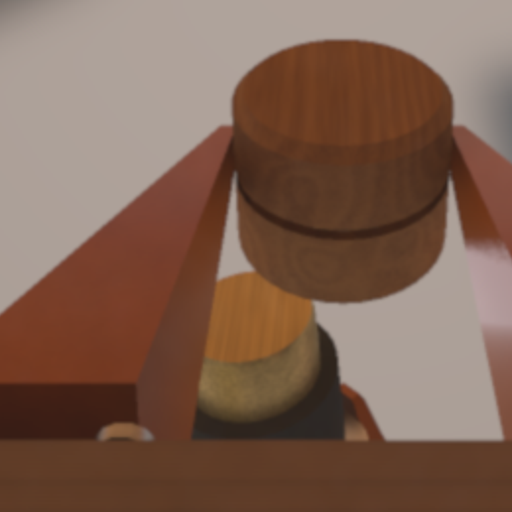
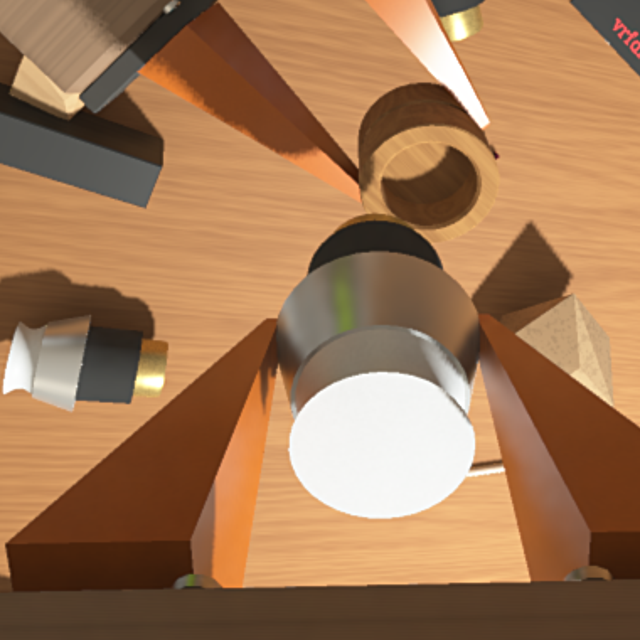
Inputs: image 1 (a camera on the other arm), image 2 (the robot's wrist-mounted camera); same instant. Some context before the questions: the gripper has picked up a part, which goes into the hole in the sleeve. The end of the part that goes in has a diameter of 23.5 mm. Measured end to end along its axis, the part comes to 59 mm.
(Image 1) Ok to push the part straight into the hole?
Not yet. Tilt the part's back end 4.2° left and 6.9° away from the camera, pivoting on its tip. Move the part 16 mm right and 2 mm away from the camera. Then push it straight in.
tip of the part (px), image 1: (247, 312)
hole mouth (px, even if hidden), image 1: (341, 225)
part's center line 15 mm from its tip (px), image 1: (256, 385)
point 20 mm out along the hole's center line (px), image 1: (341, 316)
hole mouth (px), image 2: (429, 187)
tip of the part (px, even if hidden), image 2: (374, 256)
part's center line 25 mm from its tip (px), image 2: (377, 318)
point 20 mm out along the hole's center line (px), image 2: (438, 234)
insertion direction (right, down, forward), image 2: [-0.03, -0.49, 0.87]
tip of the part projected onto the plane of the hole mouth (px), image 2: (372, 217)
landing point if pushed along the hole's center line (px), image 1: (243, 236)
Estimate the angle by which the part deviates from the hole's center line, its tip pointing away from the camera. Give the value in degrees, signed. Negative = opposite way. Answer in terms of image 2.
8.0
